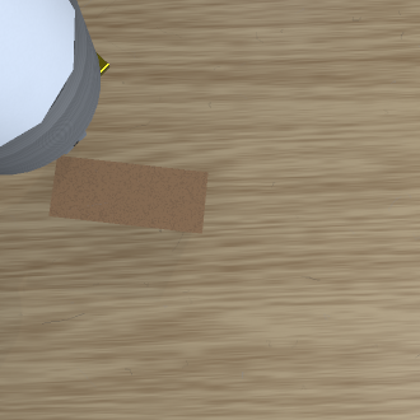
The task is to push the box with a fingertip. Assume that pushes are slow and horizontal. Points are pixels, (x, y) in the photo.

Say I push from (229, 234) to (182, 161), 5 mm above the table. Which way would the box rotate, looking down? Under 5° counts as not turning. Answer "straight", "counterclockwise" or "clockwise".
counterclockwise
